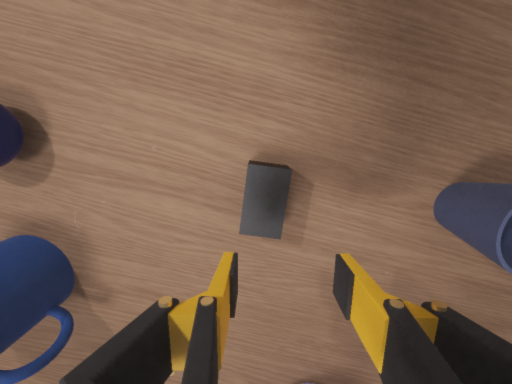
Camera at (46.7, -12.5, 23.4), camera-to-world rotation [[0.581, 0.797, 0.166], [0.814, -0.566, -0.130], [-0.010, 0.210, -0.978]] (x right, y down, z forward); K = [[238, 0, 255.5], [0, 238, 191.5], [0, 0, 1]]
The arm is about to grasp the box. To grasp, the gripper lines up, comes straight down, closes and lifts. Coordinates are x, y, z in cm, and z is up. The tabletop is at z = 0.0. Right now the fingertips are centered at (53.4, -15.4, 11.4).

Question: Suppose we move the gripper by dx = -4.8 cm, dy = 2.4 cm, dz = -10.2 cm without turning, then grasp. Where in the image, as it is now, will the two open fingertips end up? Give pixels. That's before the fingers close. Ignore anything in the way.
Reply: (237, 160) and (294, 161)

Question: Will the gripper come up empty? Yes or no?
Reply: No

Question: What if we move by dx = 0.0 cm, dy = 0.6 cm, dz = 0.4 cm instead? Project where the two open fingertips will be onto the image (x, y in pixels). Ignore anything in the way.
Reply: (247, 269) and (346, 271)

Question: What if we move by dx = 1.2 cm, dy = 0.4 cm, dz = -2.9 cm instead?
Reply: (257, 258) and (335, 259)
